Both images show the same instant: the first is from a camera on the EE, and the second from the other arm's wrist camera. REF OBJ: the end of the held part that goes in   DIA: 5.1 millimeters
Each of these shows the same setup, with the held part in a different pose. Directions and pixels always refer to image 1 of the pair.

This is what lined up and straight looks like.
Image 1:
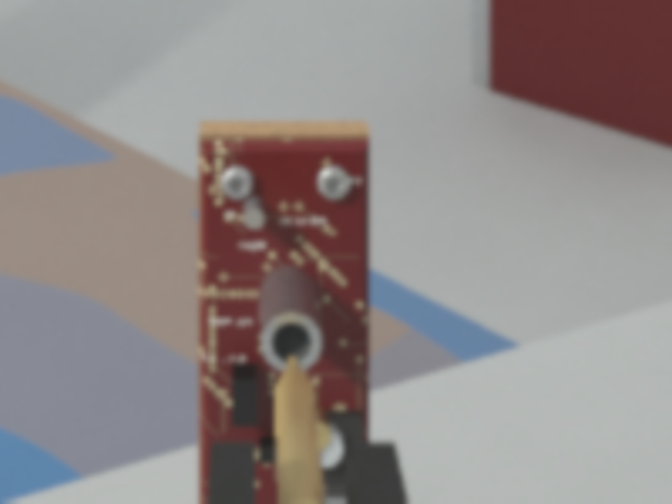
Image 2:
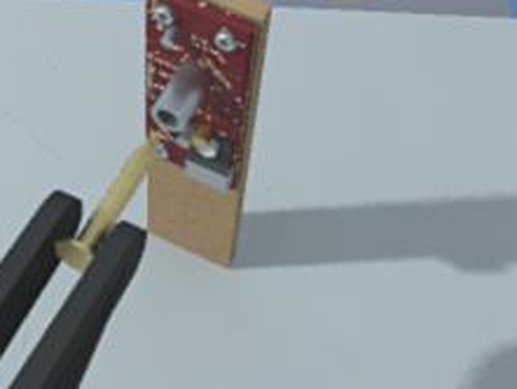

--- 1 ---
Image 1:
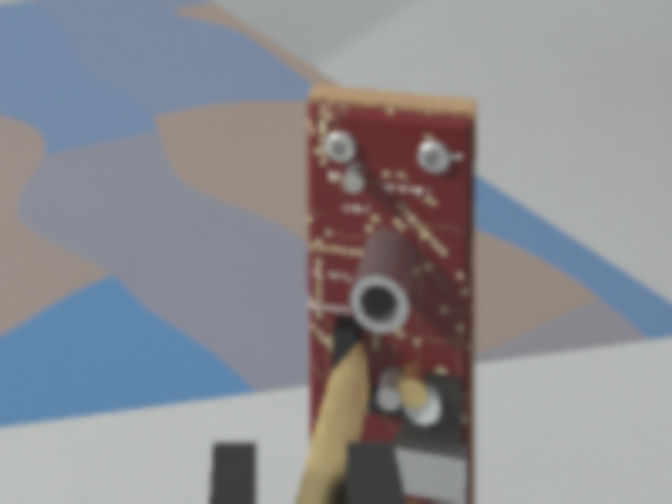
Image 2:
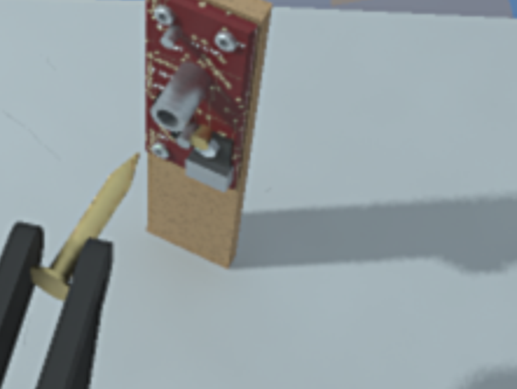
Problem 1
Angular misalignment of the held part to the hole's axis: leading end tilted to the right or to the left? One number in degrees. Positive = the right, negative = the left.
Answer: 1
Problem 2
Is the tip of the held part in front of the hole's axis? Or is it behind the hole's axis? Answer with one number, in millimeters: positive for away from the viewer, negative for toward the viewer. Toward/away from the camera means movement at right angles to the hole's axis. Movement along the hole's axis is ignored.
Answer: -0.5
